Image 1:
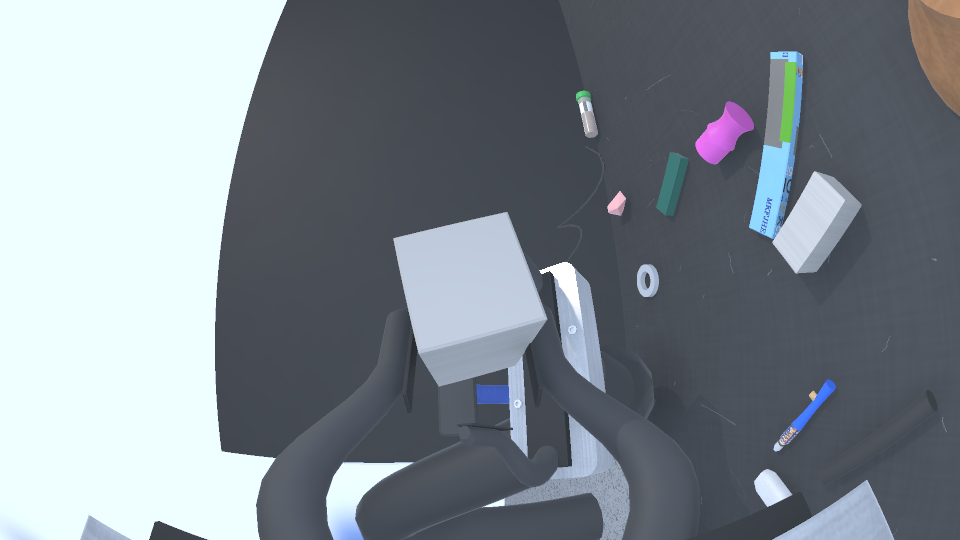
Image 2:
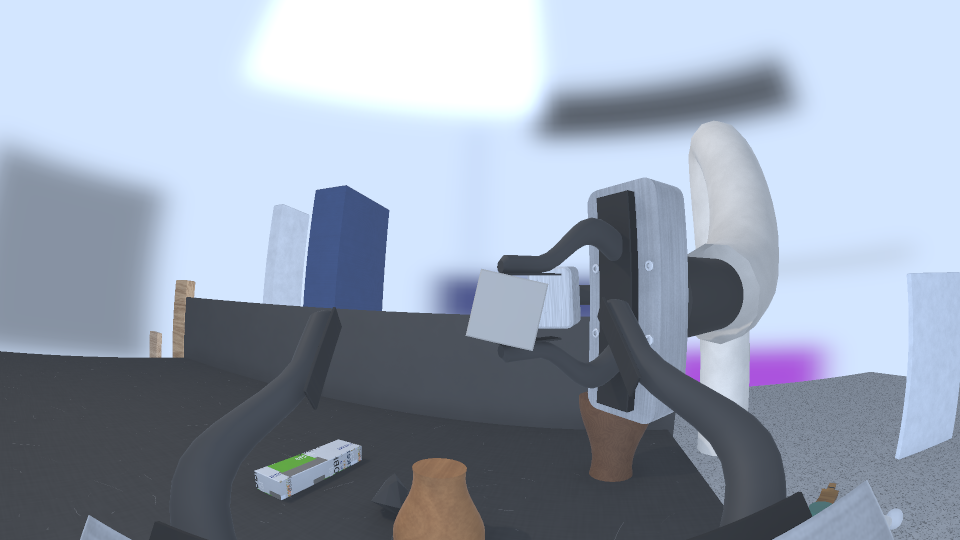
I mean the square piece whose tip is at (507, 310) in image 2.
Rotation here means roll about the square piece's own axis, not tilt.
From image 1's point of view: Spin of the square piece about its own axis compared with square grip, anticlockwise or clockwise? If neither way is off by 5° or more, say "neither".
Anticlockwise
